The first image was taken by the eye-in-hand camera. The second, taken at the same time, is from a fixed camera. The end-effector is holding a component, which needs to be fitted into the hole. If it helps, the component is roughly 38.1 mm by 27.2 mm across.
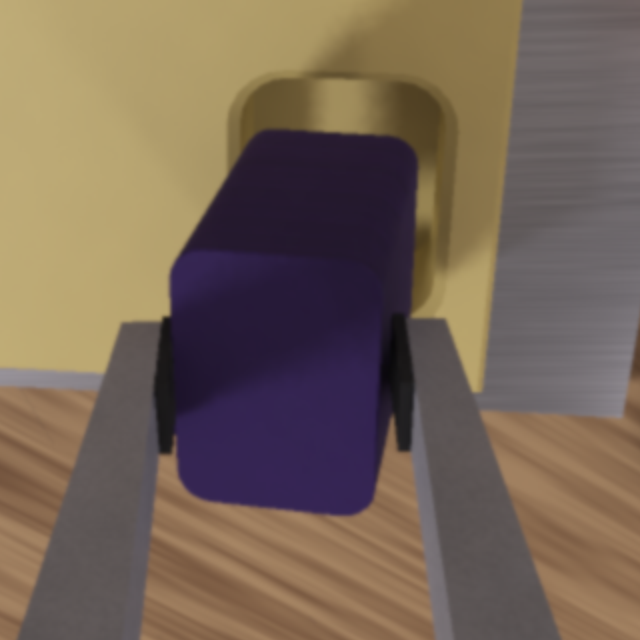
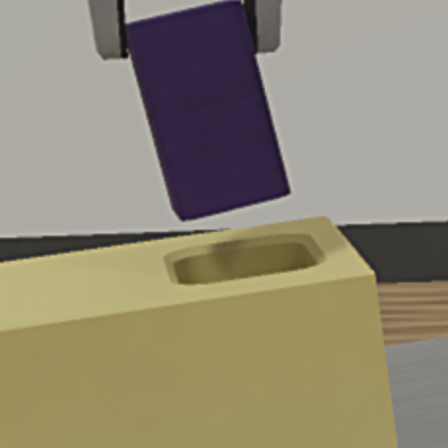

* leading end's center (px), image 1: [329, 245]
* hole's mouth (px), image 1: [339, 209]
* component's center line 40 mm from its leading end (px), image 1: [283, 365]
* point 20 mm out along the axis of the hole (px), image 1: [333, 266]
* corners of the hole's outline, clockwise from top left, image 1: [238, 80], [449, 87], [431, 327], [240, 318]
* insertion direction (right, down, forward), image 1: [0.09, -0.53, 0.85]
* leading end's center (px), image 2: [230, 201]
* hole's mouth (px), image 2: [243, 257]
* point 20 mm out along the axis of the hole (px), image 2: [231, 177]
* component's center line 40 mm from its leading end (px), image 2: [187, 38]
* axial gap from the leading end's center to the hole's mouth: 14 mm
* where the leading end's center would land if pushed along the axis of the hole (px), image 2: [239, 258]
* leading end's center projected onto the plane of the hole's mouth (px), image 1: [333, 206]
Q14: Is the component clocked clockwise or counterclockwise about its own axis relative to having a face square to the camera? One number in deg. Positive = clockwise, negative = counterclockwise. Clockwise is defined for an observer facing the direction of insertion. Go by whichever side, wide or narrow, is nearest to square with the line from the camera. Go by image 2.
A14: -4
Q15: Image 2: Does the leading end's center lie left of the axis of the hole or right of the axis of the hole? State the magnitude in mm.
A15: left, 1 mm
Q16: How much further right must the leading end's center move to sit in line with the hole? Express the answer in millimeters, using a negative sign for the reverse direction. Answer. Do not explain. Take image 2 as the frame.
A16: 1
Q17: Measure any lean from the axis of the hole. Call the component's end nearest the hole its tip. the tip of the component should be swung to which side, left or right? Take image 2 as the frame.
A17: left
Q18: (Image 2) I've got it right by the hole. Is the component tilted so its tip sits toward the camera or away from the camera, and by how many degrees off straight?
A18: Tip toward the camera, 3°
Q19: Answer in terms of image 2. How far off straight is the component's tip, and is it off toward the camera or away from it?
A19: 3°, toward the camera
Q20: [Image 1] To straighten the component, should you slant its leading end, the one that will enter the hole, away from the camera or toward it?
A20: toward
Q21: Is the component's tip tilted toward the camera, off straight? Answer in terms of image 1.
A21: No.
